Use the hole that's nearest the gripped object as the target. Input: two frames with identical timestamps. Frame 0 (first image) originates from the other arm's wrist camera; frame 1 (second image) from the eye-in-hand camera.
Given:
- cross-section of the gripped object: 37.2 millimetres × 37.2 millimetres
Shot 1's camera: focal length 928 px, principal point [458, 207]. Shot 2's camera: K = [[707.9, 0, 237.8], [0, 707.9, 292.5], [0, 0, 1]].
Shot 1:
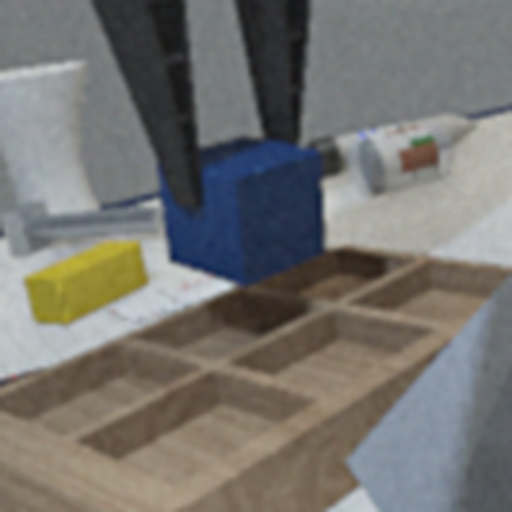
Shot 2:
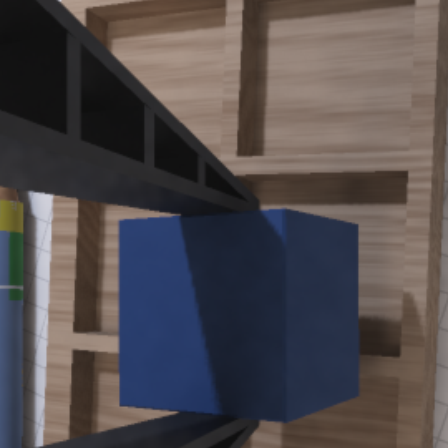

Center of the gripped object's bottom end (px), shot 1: [248, 258]
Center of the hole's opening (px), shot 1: [228, 321]
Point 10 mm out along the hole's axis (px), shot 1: [223, 294]
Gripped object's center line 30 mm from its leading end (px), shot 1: [241, 173]
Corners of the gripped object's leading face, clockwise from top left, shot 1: [170, 263], [251, 232], [325, 252], [245, 288]
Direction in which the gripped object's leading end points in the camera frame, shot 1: [0.01, 0.95, 0.32]
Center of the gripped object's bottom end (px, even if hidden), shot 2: [282, 309]
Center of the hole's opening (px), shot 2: [314, 261]
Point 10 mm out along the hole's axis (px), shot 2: [302, 259]
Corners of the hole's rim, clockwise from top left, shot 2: [235, 174], [408, 170], [400, 357], [228, 344]
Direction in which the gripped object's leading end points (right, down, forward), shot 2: [0.50, -0.01, 0.86]
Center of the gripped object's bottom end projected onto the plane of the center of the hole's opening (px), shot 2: [306, 308]
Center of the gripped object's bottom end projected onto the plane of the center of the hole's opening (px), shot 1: [258, 309]
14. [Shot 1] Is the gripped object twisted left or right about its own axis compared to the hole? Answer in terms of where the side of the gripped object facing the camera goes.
Right
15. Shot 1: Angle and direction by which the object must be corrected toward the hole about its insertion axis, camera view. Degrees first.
2.4° clockwise
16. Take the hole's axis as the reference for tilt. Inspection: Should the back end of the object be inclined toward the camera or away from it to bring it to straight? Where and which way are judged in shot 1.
The back end should be inclined 5.3° away from the camera.
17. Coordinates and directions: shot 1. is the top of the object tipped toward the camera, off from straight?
yes
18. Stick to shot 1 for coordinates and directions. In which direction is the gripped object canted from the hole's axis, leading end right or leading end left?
Left
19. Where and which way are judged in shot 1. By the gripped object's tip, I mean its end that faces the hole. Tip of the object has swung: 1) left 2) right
1
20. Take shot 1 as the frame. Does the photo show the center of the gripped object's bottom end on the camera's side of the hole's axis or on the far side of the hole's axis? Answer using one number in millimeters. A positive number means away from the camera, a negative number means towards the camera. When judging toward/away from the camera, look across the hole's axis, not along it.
5.8
